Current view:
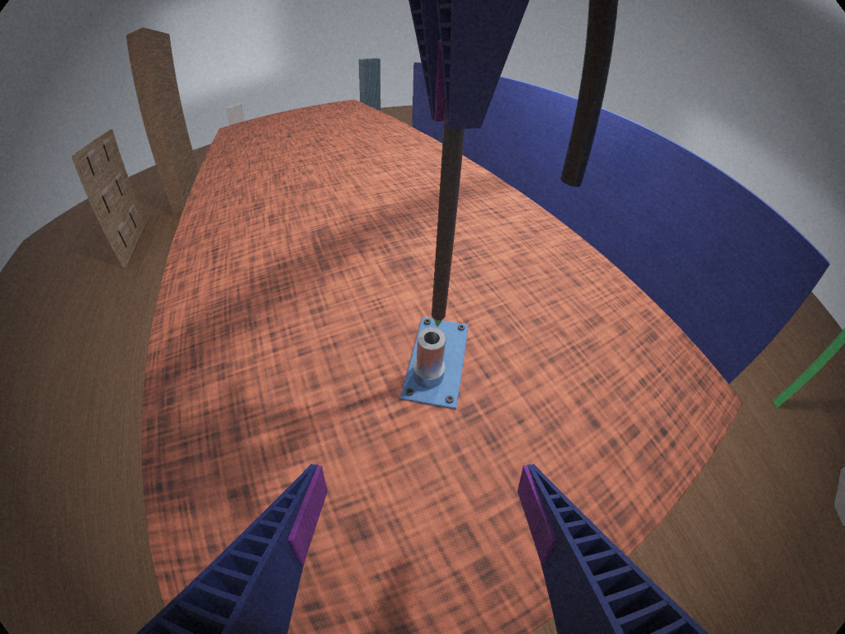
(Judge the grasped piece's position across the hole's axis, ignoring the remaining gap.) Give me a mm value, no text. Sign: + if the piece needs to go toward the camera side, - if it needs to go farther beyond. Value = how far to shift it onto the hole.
1.4
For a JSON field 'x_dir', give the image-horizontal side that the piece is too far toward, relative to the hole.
right
